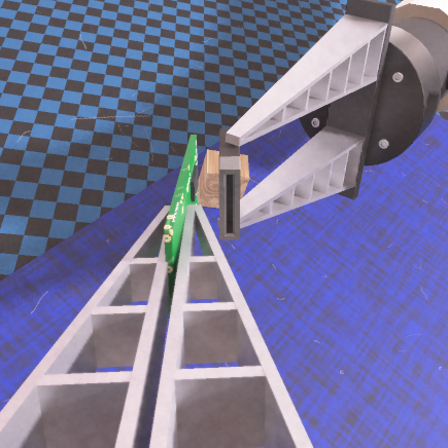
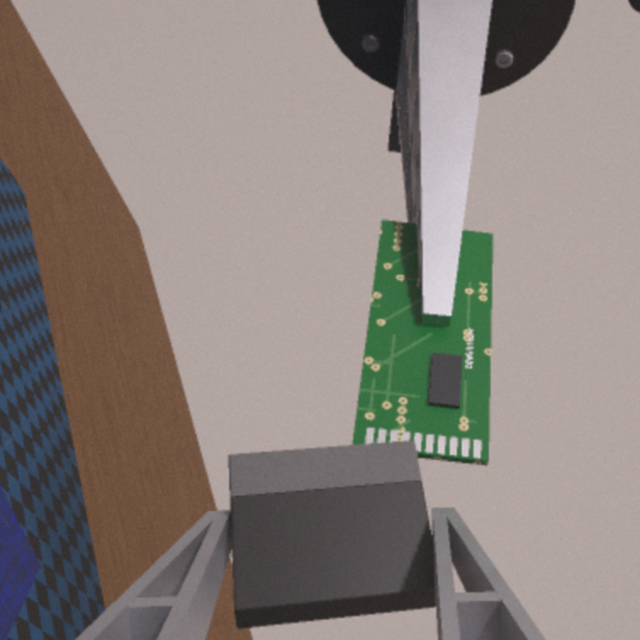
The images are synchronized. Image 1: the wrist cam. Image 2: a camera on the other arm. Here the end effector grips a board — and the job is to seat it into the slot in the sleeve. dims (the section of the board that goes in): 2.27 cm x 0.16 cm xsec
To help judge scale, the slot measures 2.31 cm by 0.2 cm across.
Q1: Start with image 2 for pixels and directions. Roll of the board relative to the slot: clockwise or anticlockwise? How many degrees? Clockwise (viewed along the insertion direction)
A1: Anticlockwise, 1°

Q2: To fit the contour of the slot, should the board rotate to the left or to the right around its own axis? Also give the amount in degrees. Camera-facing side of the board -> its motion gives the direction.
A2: Left, 1°

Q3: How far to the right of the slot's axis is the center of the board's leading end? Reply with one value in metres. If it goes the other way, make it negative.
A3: 0.015

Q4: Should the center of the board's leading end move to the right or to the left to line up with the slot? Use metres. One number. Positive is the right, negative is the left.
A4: -0.015

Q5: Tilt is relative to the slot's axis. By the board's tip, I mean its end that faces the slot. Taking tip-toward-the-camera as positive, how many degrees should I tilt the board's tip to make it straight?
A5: -3 degrees

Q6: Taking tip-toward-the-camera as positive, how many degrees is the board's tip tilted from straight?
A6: 3 degrees

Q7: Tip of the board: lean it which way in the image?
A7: Right

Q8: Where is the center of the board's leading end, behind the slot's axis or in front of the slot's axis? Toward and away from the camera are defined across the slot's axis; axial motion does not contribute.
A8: Behind

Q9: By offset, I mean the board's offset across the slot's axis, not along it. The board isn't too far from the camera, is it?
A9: Yes, it is.
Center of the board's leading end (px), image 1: (194, 171)
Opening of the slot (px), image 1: (229, 206)
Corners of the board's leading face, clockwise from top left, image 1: (190, 134), (196, 134), (198, 207), (193, 207)
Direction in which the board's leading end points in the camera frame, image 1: [-0.03, -0.31, 0.95]
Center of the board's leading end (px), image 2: (420, 456)
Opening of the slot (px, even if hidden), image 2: (323, 458)
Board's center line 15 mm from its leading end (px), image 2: (425, 385)
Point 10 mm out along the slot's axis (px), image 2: (317, 404)
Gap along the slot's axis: 0.005 m
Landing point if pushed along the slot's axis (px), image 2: (424, 482)
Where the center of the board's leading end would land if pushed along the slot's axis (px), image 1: (195, 161)

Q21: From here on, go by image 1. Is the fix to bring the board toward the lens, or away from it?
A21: Away from the lens, 16 mm.

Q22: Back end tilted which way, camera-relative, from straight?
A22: Toward the camera.

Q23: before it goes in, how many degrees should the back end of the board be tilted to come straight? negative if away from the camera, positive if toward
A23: -12°
